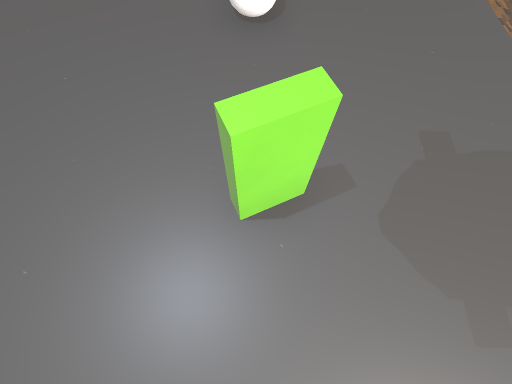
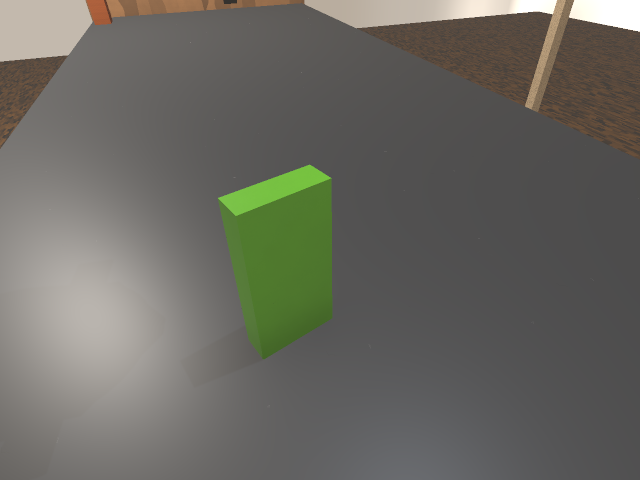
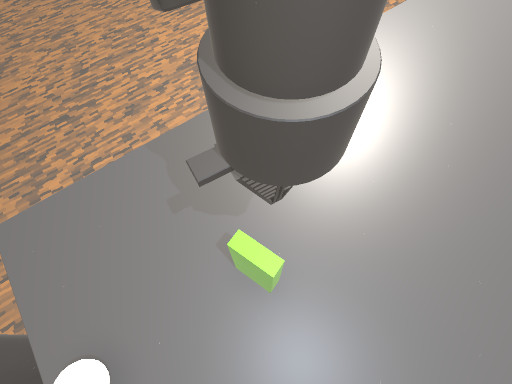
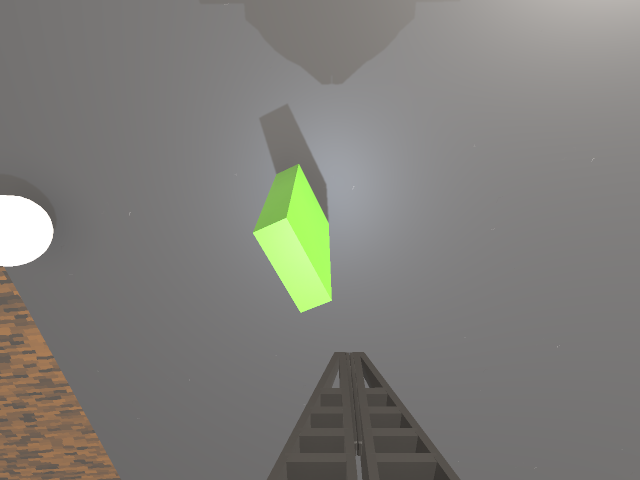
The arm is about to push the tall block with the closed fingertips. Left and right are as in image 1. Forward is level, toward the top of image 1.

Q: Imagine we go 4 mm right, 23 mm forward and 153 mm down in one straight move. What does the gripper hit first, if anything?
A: The tall block
